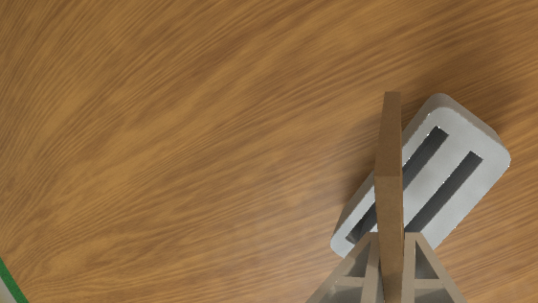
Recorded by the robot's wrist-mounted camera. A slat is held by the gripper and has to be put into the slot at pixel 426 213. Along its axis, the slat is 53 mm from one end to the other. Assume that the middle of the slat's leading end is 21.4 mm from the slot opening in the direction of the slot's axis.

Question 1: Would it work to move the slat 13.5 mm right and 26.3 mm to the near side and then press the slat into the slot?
No. That move goes the wrong way. Tilt the slat's rear end 3° left and 7° to the near side, pivoting on its leading end. Twist it 37° clockwise, as seen from its rear end. Move the slat 13.5 mm right and 26.3 mm to the far side. Then push it straight in.
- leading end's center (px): [395, 180]
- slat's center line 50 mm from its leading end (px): [393, 282]
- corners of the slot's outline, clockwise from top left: [470, 150], [483, 159], [388, 265], [377, 258]
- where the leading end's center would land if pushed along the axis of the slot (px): [398, 159]
